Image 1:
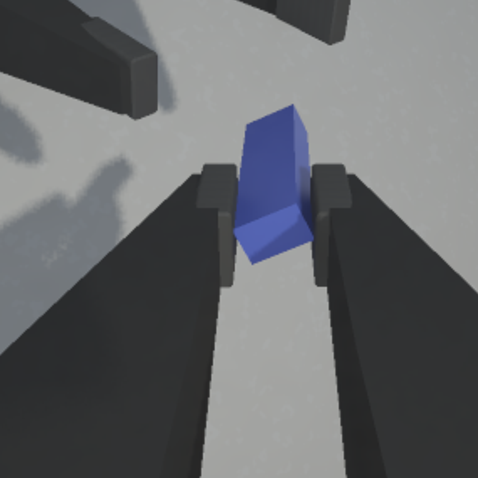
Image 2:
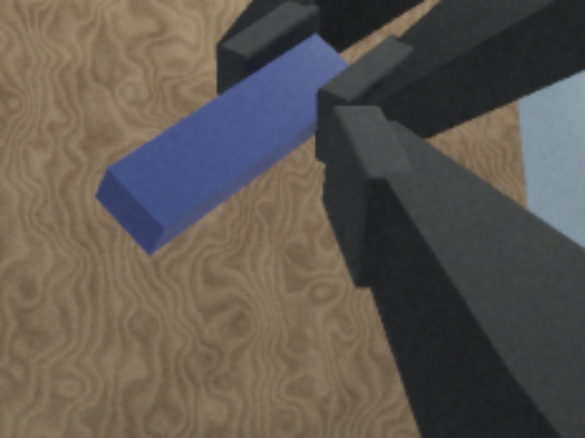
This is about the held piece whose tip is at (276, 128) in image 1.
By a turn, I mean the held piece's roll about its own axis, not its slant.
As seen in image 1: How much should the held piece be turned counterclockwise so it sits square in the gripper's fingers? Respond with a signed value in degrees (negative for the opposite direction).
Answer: -25.5
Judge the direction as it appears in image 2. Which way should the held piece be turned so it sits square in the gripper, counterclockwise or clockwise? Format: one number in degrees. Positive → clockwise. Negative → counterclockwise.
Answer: -25.5
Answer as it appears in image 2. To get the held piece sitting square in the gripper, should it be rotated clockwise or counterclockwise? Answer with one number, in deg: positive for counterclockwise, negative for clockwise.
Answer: 25.5
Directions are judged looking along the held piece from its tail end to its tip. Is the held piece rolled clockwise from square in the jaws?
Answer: No
